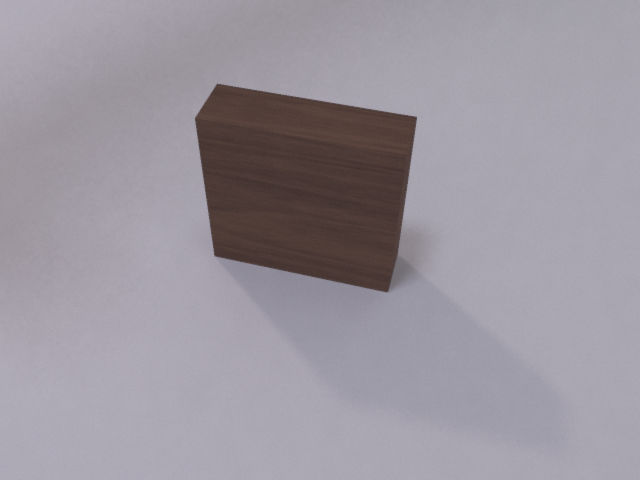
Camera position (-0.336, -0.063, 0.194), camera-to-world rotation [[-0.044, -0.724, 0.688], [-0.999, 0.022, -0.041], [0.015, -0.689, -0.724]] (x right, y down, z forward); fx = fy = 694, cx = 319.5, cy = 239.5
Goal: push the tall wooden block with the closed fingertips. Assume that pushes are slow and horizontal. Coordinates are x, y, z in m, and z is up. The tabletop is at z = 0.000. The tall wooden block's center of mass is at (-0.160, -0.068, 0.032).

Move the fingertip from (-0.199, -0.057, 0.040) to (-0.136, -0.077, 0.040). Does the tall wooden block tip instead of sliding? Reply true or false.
true
